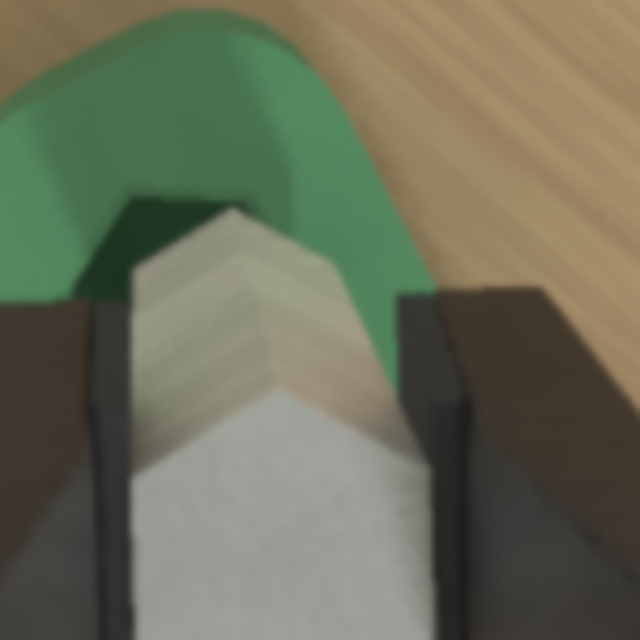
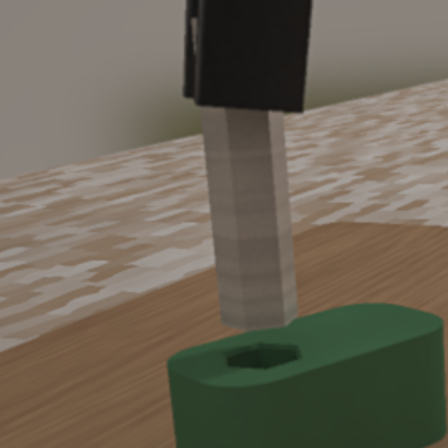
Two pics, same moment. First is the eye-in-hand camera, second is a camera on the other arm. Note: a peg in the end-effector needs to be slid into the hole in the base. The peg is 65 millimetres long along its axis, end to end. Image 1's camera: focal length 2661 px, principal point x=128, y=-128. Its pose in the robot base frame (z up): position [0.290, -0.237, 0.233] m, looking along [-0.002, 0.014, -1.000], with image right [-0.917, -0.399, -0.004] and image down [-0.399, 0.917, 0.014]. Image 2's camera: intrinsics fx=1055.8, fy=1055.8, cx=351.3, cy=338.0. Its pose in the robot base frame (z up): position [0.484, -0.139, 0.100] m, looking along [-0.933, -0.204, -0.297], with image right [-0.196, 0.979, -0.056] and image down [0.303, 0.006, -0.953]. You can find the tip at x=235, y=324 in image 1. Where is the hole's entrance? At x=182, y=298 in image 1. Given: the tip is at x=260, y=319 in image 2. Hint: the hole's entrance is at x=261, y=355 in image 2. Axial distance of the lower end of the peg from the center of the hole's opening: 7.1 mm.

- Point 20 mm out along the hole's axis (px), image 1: x=187, y=348
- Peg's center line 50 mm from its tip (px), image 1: x=268, y=488
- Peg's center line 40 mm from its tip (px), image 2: x=244, y=138
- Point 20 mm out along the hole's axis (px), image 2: x=254, y=267
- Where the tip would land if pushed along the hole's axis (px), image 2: x=262, y=350
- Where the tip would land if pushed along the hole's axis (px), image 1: x=232, y=307
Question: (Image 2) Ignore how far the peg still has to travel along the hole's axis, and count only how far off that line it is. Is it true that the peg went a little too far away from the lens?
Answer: Yes
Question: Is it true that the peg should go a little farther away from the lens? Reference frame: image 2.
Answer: No
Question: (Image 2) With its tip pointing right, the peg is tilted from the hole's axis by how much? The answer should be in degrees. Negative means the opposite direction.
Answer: 0
